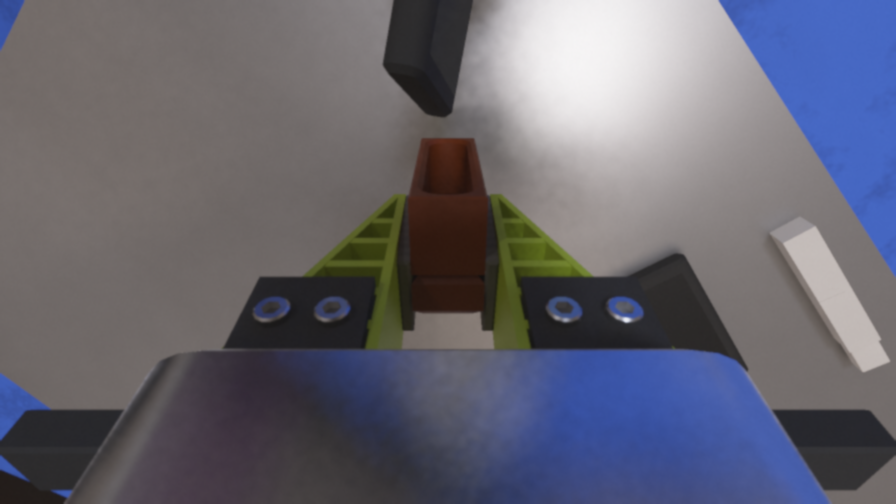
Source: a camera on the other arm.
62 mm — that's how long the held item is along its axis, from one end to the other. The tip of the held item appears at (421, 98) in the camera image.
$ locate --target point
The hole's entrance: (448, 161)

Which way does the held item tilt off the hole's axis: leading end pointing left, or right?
left

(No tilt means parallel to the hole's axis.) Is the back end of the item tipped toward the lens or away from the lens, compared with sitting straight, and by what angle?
Away from the lens, 21.1°

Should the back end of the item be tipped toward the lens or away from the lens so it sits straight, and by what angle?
Toward the lens, 21.1°

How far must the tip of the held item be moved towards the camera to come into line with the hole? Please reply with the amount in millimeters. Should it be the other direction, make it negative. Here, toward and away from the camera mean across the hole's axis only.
12

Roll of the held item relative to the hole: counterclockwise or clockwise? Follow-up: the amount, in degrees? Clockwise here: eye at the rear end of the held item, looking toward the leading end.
clockwise, 12.0°

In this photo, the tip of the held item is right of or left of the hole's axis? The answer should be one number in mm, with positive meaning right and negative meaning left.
-5
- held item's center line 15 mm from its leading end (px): (434, 27)
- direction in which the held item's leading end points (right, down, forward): [-0.19, 0.98, 0.10]
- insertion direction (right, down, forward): [0.00, 0.89, 0.46]
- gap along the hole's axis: 10 mm
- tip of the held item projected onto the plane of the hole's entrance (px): (422, 146)
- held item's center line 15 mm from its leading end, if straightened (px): (419, 20)
